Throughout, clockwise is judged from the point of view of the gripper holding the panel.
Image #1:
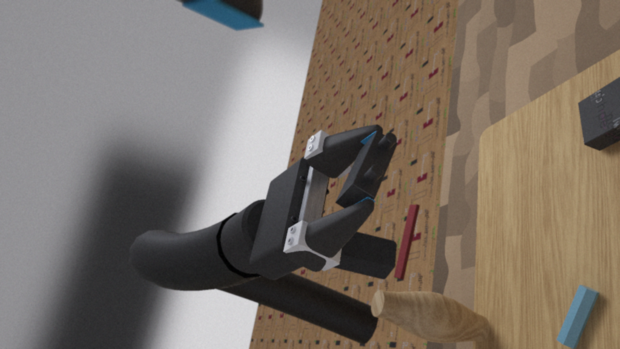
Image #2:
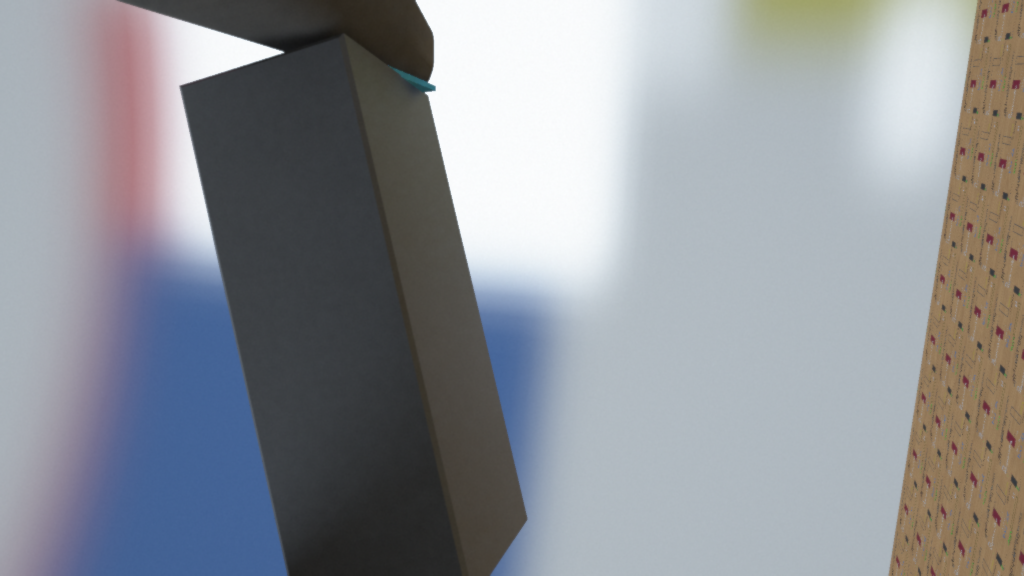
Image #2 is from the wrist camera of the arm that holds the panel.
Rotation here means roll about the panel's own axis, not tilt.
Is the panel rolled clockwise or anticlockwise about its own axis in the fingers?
Anticlockwise
